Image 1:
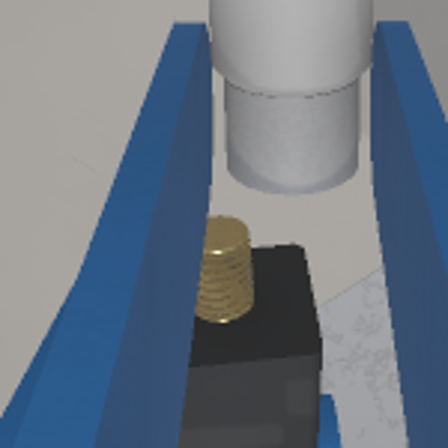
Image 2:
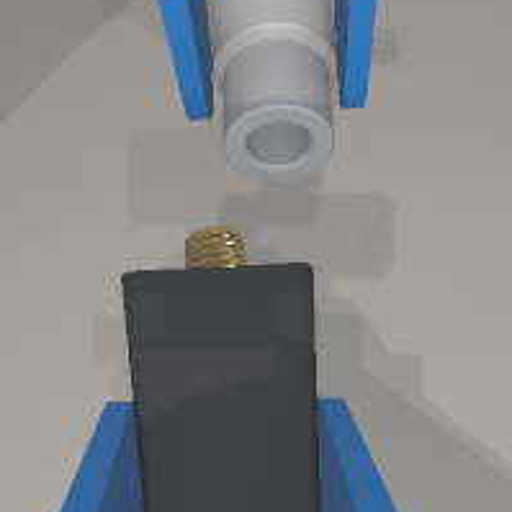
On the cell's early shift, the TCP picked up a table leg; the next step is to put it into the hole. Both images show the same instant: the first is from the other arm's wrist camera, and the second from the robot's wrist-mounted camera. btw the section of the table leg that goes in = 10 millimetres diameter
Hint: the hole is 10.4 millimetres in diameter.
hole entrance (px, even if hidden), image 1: (292, 165)
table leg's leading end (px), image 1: (216, 232)
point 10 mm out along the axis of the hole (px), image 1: (293, 229)
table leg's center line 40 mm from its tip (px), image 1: (234, 437)
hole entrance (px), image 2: (278, 147)
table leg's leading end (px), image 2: (214, 241)
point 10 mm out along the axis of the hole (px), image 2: (281, 198)
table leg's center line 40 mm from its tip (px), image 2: (229, 476)
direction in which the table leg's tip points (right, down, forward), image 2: [-0.07, -0.95, 0.32]
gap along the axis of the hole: 13 mm
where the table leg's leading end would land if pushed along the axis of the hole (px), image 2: (213, 174)
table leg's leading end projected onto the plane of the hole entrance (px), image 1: (212, 149)
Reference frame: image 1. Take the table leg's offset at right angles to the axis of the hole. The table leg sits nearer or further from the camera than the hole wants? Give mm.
Further, 6 mm.
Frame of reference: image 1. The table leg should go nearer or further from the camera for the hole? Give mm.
Nearer, 6 mm.
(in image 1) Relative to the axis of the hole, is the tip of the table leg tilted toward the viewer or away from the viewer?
toward
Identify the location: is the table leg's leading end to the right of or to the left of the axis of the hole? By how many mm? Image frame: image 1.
left, 11 mm
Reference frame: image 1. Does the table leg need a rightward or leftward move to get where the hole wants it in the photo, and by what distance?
Rightward, 11 mm
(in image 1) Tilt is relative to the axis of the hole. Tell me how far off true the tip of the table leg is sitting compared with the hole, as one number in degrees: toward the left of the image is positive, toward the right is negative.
2°
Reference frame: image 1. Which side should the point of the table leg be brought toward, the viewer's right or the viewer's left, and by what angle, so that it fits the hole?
The viewer's right, 2°
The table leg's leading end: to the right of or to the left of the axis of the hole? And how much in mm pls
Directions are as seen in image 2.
left, 11 mm
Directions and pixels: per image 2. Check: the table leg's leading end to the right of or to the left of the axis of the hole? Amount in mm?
left, 11 mm
